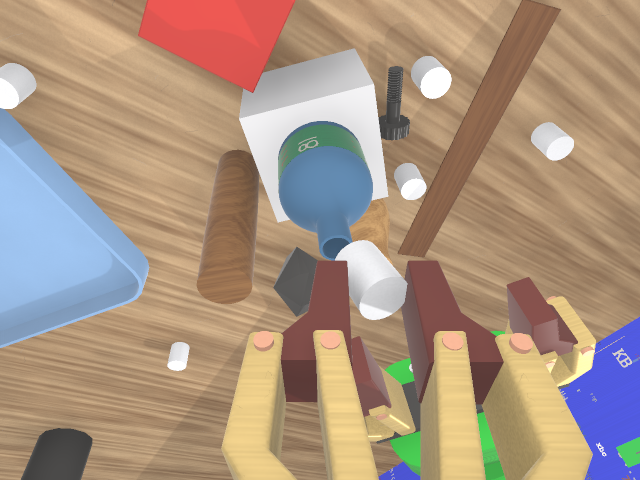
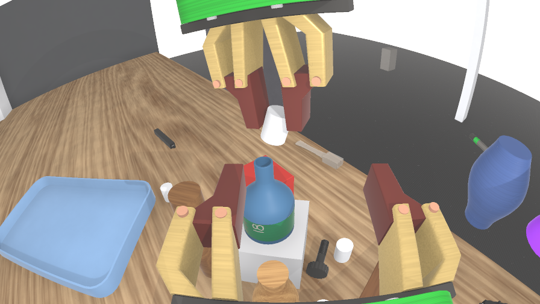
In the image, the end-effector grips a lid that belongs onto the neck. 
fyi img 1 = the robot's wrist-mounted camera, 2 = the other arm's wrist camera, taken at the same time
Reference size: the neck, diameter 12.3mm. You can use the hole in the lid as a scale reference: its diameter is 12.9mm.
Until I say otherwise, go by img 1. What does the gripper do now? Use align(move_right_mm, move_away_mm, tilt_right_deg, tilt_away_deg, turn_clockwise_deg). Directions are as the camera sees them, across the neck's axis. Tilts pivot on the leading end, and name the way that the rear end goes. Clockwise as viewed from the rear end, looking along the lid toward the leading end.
align(-5.6, 6.3, -16, 3, 0)
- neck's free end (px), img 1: (336, 248)
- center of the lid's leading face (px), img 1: (355, 260)
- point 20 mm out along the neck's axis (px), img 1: (344, 290)
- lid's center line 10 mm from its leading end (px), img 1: (369, 279)
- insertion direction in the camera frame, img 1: [-0.08, -0.65, 0.75]
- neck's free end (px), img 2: (263, 161)
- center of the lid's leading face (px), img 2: (272, 138)
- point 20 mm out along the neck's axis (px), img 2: (260, 135)
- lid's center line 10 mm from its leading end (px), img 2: (276, 124)
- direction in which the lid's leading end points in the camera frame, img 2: [-0.23, 0.79, 0.57]
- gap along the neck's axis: 14.2 mm
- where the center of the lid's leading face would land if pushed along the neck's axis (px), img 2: (273, 156)
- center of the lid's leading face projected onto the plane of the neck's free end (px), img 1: (349, 232)
